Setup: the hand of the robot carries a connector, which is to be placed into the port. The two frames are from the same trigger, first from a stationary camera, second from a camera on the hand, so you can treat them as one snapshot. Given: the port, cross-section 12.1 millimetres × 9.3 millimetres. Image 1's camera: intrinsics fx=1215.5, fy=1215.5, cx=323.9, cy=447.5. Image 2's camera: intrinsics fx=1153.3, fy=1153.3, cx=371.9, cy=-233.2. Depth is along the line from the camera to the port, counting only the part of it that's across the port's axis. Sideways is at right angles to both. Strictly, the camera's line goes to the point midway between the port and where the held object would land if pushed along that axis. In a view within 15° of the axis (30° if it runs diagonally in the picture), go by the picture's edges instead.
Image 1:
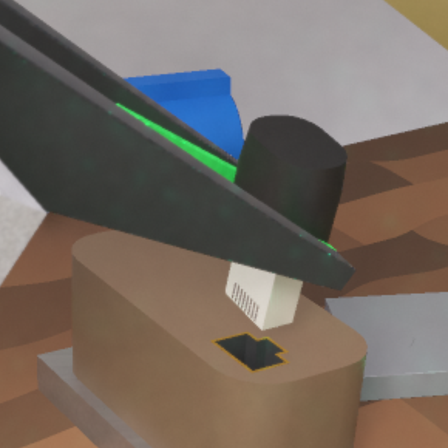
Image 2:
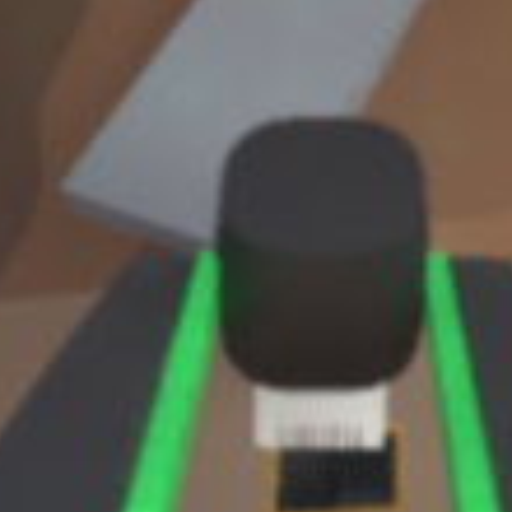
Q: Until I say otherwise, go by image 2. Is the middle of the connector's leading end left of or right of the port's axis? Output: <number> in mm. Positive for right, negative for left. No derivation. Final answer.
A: 0.4
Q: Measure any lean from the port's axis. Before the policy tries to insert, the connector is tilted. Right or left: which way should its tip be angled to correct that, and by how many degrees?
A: Right, 11 degrees
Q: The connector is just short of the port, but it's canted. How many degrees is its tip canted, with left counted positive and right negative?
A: +11°
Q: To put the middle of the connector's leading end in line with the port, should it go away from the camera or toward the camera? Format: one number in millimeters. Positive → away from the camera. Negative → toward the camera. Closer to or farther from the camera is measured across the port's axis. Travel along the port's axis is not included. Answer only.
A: -1.0
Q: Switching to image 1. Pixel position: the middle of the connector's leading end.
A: (258, 308)
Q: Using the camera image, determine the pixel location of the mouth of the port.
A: (249, 351)
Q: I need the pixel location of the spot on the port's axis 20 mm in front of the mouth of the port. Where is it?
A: (258, 248)
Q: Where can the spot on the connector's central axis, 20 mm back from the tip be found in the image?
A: (281, 211)
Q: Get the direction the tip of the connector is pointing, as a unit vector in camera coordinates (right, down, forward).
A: [-0.23, 0.73, 0.64]
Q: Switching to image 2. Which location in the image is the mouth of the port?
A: (336, 472)
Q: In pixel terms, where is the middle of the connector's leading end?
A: (320, 413)
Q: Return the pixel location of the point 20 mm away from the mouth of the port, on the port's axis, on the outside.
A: (295, 353)
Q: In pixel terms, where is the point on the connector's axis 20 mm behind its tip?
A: (322, 282)
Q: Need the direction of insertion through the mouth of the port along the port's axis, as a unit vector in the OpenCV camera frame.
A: [0.17, 0.84, 0.51]
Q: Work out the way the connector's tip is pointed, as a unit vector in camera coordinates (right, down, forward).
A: [-0.03, 0.86, 0.51]
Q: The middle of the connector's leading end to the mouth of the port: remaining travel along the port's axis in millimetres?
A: 8.4 mm
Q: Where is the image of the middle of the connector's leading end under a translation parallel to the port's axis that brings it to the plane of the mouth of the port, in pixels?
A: (336, 460)
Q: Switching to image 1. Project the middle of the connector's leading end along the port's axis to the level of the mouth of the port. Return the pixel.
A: (254, 350)
